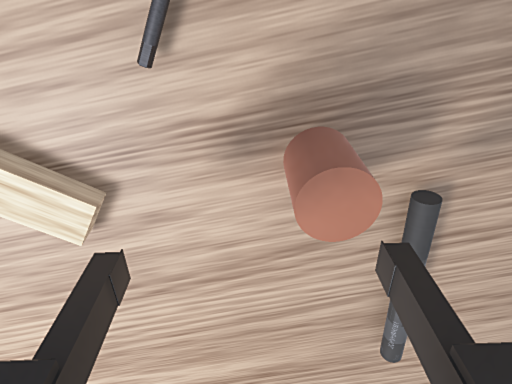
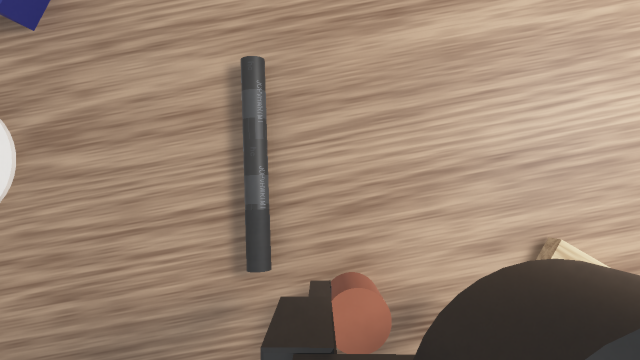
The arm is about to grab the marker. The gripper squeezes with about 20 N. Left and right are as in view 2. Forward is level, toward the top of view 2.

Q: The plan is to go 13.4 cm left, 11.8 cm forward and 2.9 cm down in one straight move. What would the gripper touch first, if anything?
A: Nothing
